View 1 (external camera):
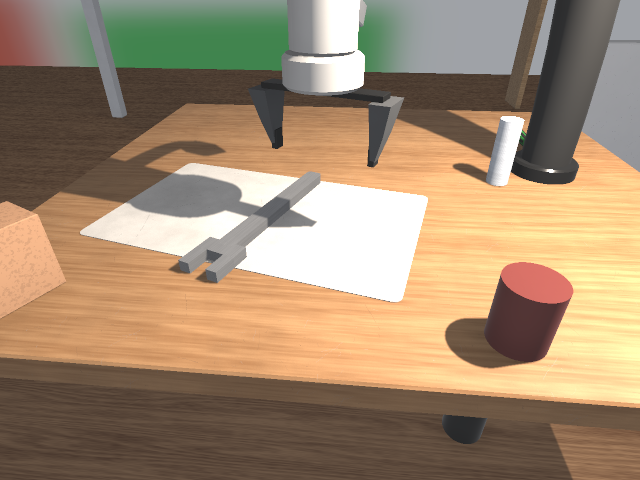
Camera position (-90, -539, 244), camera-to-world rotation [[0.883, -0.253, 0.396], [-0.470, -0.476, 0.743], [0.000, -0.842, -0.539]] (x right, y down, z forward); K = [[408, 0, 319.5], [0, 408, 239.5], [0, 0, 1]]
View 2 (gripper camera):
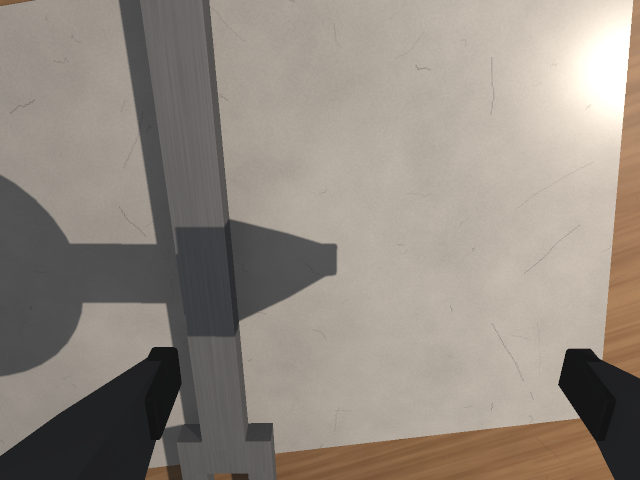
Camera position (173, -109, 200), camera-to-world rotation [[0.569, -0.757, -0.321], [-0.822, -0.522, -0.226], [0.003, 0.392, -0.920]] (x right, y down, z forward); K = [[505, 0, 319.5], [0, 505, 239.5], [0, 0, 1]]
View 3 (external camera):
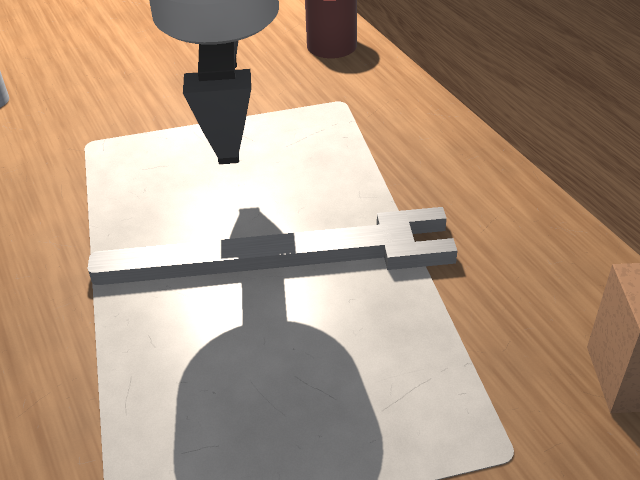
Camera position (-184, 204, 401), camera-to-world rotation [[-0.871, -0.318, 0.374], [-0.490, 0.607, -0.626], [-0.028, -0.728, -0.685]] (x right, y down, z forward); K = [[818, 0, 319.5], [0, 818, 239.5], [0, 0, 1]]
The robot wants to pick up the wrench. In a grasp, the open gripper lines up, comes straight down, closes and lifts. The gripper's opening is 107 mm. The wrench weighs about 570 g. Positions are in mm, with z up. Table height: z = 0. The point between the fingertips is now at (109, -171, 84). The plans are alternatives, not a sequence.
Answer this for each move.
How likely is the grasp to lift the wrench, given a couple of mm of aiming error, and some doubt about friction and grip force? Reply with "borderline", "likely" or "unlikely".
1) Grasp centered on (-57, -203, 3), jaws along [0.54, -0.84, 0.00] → unlikely
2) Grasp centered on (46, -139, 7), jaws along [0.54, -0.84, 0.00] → likely
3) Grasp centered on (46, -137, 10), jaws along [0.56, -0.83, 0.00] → borderline
